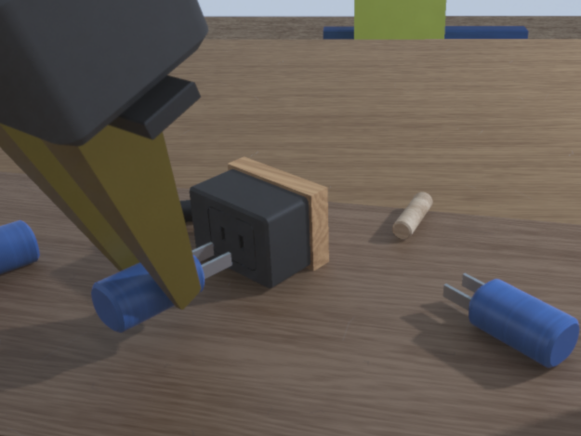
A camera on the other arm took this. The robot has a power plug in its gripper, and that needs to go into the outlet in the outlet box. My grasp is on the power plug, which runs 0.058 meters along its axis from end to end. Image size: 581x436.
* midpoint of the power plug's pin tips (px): (221, 253)
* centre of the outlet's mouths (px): (231, 238)
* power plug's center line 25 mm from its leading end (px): (174, 275)
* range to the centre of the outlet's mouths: 34.7 cm
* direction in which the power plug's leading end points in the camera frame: [0.68, -0.35, 0.64]
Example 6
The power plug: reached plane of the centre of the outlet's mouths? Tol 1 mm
no
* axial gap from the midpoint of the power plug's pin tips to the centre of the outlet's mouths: 13.8 mm
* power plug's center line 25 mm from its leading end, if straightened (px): (177, 277)
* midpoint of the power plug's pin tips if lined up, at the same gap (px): (209, 250)
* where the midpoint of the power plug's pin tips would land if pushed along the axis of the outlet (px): (244, 241)
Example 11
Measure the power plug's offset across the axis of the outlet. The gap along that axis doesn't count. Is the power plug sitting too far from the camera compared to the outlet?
No
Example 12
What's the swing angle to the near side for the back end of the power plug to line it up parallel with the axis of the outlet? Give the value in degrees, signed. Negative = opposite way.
3
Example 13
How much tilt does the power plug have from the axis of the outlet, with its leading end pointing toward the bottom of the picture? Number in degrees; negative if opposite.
2
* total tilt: 4 degrees
